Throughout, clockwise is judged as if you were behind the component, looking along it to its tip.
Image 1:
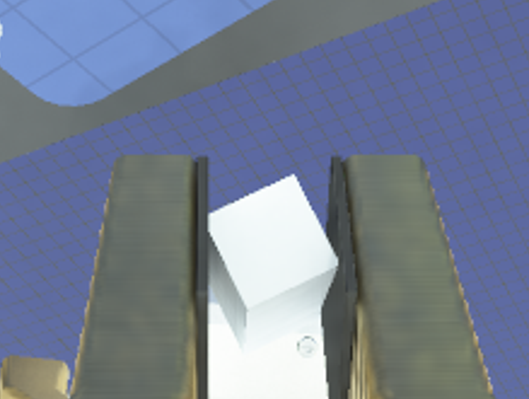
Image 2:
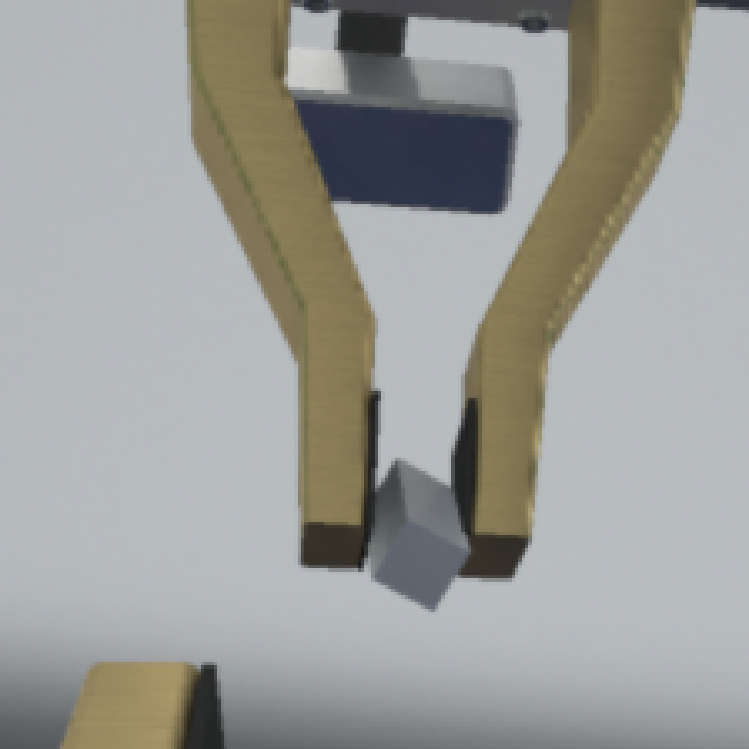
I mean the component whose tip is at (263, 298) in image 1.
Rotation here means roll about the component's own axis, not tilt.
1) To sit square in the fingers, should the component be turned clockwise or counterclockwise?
clockwise
